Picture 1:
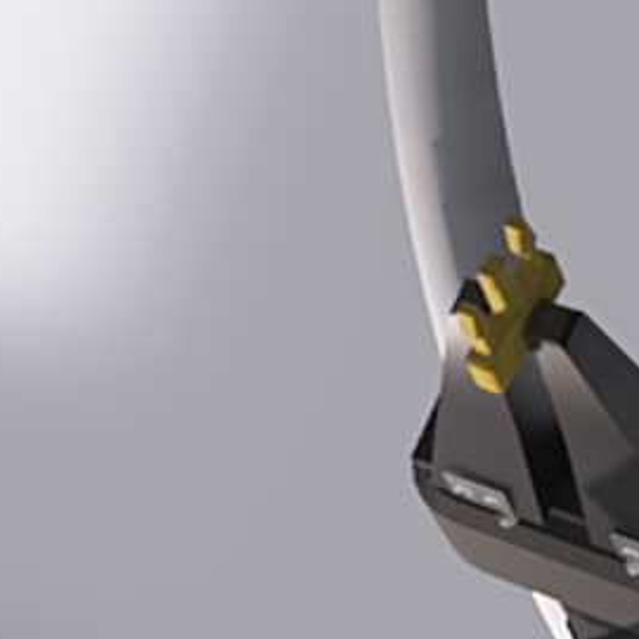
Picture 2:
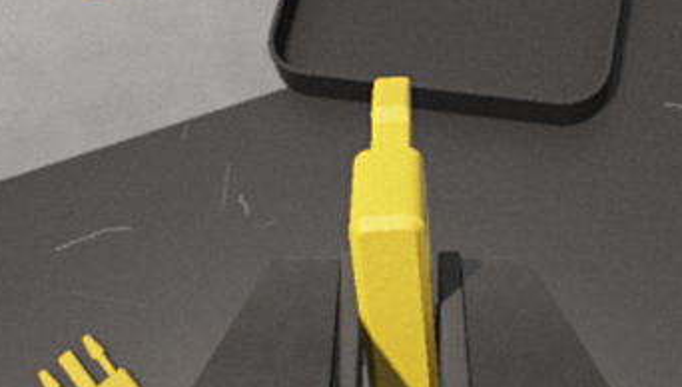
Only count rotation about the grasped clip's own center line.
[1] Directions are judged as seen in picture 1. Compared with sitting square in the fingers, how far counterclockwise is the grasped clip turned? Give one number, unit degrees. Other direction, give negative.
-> -5

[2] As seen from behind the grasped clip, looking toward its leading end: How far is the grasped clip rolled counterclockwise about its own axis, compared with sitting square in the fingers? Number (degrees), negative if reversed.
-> 5

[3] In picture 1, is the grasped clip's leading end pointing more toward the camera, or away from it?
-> Toward

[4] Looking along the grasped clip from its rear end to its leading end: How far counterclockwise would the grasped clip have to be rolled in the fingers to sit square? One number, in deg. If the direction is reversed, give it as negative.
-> -5
